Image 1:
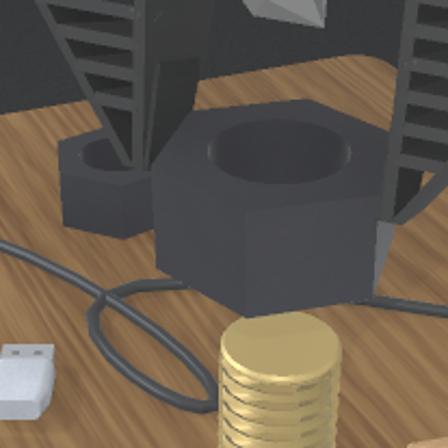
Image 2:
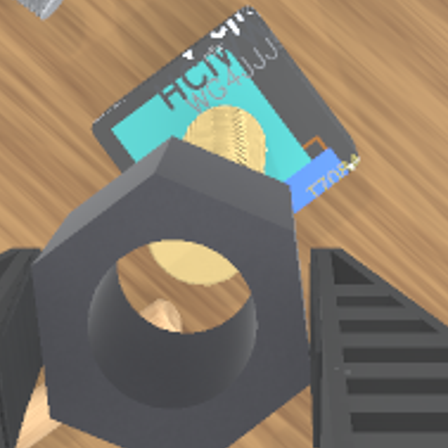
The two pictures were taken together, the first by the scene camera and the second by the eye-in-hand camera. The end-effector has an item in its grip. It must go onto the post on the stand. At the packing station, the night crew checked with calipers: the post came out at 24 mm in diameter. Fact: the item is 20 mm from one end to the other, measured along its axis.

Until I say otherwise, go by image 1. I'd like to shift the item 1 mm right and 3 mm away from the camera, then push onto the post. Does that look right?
Yes. It's already straight, so go ahead.
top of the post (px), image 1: x=280, y=341
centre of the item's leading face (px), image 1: x=278, y=252
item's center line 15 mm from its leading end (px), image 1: x=279, y=178
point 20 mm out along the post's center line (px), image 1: x=284, y=252
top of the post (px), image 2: x=201, y=229
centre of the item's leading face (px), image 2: x=187, y=262
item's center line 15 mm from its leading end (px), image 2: x=177, y=305
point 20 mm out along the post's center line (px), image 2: x=188, y=275
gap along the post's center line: 22 mm
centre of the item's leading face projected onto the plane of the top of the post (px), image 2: x=202, y=214
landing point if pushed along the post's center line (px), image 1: x=274, y=350
